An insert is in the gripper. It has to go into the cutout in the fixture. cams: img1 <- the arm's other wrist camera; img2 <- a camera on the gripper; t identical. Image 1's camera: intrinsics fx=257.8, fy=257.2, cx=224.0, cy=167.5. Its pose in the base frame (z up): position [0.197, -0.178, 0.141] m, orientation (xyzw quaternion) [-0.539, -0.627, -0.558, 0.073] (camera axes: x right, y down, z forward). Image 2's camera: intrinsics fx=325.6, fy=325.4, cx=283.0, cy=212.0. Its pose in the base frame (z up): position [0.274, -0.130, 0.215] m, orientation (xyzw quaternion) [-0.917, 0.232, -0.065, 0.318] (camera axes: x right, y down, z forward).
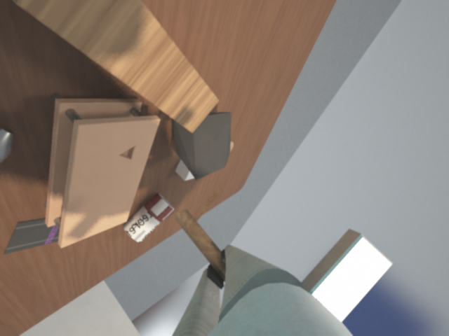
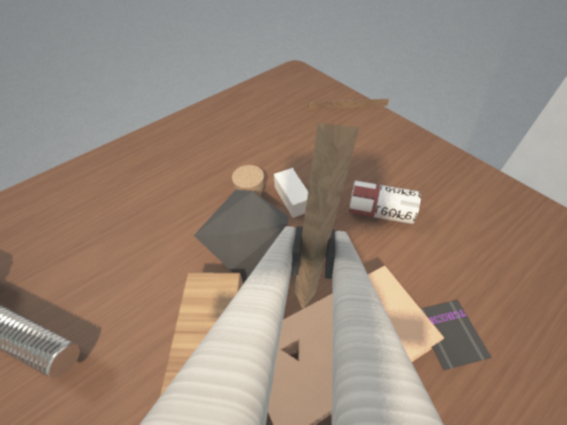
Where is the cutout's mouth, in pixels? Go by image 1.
(128,154)

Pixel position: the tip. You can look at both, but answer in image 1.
(179,213)

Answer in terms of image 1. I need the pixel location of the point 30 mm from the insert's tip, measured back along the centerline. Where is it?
(211,254)

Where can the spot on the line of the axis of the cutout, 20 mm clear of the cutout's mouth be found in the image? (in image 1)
(147,174)

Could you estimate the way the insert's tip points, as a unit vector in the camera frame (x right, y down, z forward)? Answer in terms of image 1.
[-0.65, -0.67, 0.36]

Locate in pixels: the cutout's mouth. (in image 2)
(293,349)

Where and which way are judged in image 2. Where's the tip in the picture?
(304,297)

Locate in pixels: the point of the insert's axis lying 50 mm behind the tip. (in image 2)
(318,230)

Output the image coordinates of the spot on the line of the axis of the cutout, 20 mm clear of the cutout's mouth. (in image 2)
(292,338)

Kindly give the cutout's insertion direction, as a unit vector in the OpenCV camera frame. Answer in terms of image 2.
[0.03, 0.61, 0.79]

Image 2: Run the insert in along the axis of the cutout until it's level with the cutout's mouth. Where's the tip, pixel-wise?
(302,333)

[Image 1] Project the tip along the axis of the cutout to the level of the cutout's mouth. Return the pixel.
(132,162)

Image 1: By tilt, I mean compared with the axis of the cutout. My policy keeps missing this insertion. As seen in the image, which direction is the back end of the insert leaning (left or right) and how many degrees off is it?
Left, 3 degrees

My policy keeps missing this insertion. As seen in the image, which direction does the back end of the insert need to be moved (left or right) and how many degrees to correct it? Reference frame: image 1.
Right, 3 degrees

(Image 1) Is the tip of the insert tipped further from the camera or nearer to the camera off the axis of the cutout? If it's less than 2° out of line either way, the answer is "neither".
neither

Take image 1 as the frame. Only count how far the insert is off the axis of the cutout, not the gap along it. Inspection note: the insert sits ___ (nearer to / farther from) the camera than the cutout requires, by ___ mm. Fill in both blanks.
Farther from, 9.4 mm

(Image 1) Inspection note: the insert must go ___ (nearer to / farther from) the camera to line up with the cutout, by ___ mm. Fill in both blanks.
Nearer to, 9.4 mm

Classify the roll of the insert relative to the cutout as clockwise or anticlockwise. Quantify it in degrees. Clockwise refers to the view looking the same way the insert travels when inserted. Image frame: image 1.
clockwise, 35°

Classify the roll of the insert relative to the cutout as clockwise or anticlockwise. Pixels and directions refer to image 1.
clockwise
